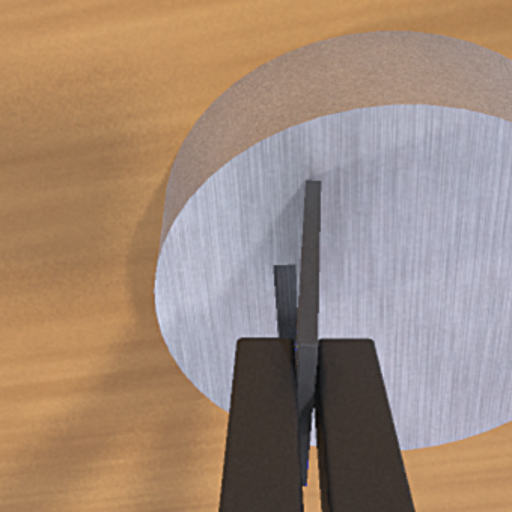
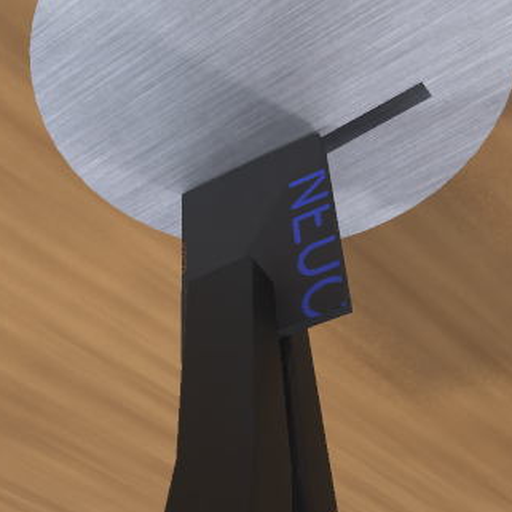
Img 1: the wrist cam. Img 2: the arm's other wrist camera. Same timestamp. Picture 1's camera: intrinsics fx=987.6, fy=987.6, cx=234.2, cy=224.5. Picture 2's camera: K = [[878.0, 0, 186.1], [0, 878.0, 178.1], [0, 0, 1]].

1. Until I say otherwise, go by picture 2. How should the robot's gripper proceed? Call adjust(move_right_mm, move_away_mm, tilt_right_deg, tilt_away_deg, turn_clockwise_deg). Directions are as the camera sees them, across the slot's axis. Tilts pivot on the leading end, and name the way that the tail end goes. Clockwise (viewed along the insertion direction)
adjust(15.7, -3.6, 1, -4, -5)
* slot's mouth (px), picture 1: [287, 327]
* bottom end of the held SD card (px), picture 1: [308, 249]
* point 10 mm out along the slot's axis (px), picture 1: [289, 376]
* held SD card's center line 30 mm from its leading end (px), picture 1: [303, 407]
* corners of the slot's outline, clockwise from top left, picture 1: [273, 265], [295, 264], [301, 383], [280, 383]
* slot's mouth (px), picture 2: [351, 130]
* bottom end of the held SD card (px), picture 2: [251, 167]
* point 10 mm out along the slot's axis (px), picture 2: [360, 173]
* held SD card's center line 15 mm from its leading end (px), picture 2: [256, 240]
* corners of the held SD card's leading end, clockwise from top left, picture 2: [182, 192], [317, 131], [324, 140], [189, 200]
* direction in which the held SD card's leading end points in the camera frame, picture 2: [0.00, -0.70, 0.72]
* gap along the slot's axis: 0.6 mm
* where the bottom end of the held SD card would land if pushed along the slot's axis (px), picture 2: [250, 164]
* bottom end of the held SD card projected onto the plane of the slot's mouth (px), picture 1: [308, 247]

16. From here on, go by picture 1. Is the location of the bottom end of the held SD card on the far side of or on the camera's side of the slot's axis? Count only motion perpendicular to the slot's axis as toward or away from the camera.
camera's side
